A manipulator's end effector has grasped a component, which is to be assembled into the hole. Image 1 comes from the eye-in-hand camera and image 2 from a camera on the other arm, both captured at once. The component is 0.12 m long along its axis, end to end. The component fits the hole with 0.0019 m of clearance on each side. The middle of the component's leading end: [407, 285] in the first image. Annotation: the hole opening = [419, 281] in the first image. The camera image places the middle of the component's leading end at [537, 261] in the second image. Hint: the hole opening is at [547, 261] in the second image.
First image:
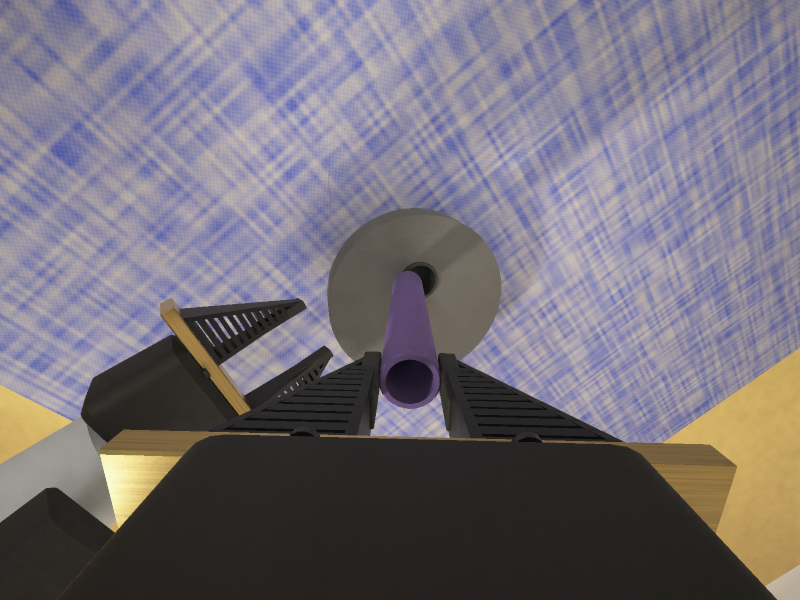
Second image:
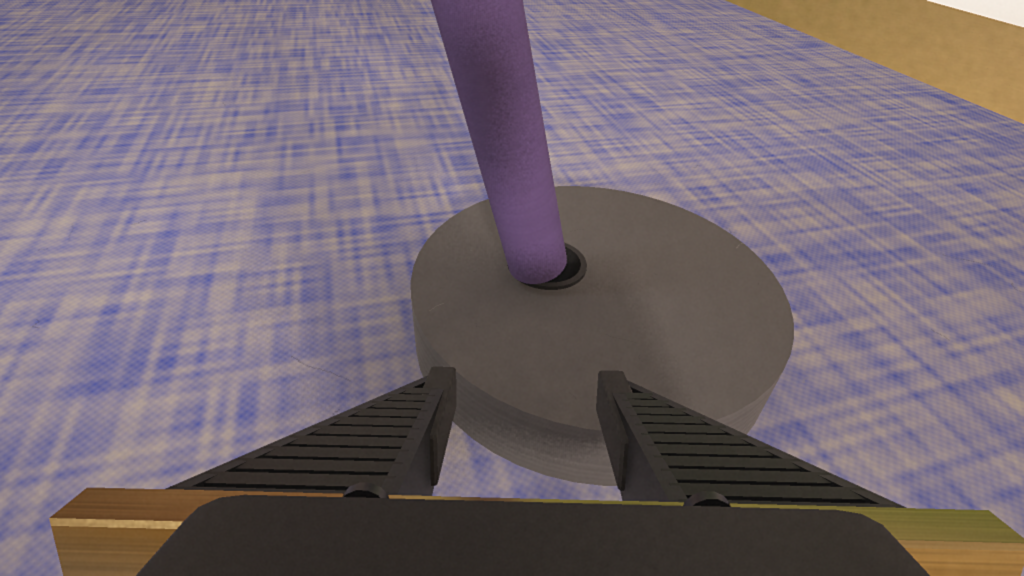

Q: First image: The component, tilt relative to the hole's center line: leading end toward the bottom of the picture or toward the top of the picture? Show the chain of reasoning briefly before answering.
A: Leading end at [407, 285]
50 mm back along its center line: [408, 309]
If it were straight, that would be at [432, 323]
The difference has a component of 14.9 px toward the top of the picture
At about 1.86 px/mm, that's 14.9 / 1.86 = 8.0 mm
Its back end leans asin(8.0 / 50) = 9° that way, so its leading end points toward the bottom of the picture
Answer: Down

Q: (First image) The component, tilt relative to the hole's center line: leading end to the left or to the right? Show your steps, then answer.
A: Leading end at [407, 285]
50 mm back along its center line: [408, 309]
If it were straight, that would be at [432, 323]
The difference has a component of 23.5 px to the left
At about 2.02 px/mm, that's 23.5 / 2.02 = 11.6 mm
Its back end leans asin(11.6 / 50) = 13° that way, so its leading end points to the right
Answer: Right

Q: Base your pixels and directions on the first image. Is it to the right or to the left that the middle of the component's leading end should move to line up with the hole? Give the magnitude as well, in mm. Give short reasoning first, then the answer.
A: Leading end at [407, 285], hole at [419, 281]
Gap along the axis ≈ 5.7 mm
Pushed straight in, it lands at [405, 281]
Its miss has a component of 13.6 px to the left
Scale that way ≈ 1.55 px/mm
Offset = 13.6 / 1.55 = 8.8 mm
Answer: Right, 8.8 mm

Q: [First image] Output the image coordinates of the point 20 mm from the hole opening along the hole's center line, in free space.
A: [428, 294]

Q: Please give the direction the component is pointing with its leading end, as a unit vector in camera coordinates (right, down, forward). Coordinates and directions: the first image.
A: [0.02, -0.27, 0.96]

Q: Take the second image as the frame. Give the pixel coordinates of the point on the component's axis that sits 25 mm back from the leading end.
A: [522, 197]

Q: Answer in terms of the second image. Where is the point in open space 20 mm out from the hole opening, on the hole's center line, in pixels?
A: [553, 207]

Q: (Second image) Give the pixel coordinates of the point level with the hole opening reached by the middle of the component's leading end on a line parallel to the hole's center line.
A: [536, 276]

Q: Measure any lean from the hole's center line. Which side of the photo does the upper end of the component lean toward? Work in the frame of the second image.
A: The left.

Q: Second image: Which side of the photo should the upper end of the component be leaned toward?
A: The right.
